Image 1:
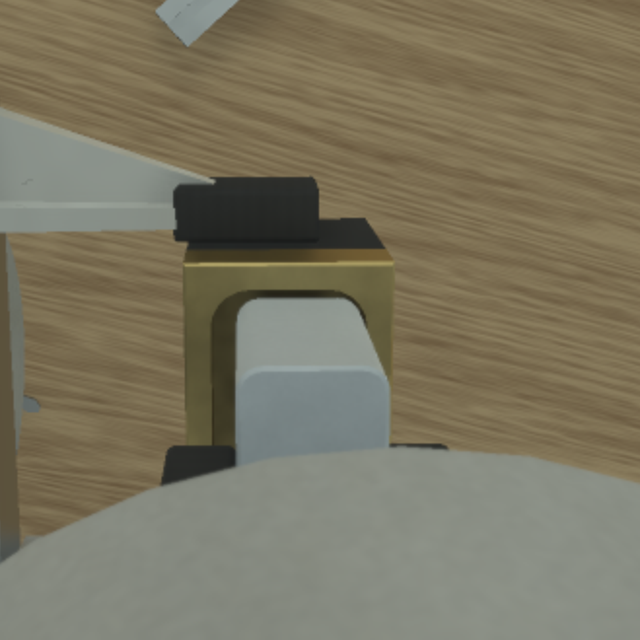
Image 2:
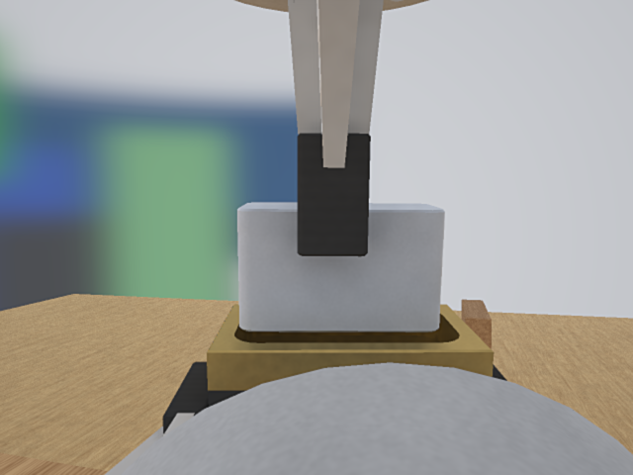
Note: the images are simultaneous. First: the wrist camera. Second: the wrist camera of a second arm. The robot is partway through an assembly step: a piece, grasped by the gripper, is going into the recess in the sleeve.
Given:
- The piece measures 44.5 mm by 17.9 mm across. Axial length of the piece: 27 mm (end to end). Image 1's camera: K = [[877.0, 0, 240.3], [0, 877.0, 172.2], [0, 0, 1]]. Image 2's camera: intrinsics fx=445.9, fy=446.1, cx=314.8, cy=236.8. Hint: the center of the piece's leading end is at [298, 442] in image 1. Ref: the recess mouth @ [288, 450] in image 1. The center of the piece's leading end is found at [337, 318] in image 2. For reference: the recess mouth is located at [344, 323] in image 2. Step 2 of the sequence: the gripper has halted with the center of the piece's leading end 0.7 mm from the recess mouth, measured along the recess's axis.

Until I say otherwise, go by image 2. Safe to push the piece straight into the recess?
Yes. It's lined up and straight, so slide it straight in.

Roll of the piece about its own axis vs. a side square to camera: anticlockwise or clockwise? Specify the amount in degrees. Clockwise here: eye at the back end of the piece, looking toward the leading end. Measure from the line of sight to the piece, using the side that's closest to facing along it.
anticlockwise, 4°
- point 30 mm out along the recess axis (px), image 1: [302, 570]
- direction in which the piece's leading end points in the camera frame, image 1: [0.00, -0.16, 0.99]
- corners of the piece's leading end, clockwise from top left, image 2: [250, 307], [421, 308], [439, 332], [239, 331]
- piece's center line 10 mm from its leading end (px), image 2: [338, 277]
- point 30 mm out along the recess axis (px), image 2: [346, 195]
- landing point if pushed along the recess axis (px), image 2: [337, 321]
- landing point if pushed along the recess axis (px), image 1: [297, 440]
